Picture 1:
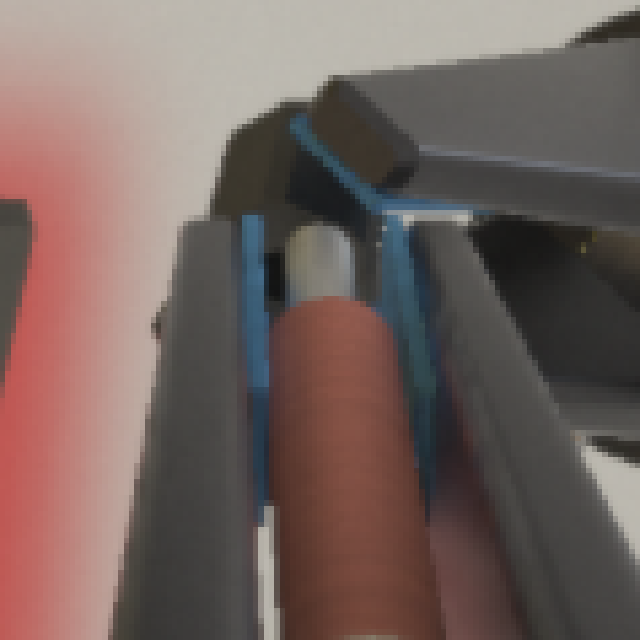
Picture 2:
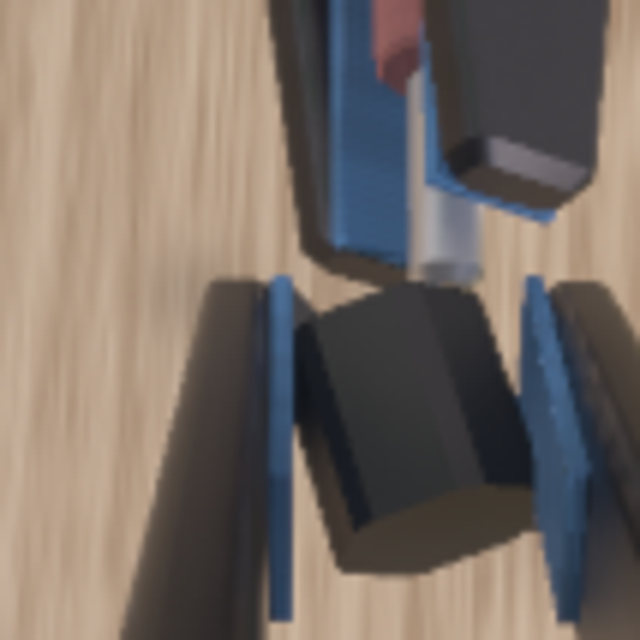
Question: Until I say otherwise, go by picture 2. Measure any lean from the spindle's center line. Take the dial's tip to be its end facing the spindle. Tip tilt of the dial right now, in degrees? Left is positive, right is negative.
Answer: +15°
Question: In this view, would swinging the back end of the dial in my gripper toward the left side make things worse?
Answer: No
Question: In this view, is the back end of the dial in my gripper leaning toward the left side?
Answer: No
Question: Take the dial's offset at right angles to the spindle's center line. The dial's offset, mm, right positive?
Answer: -5.9 mm
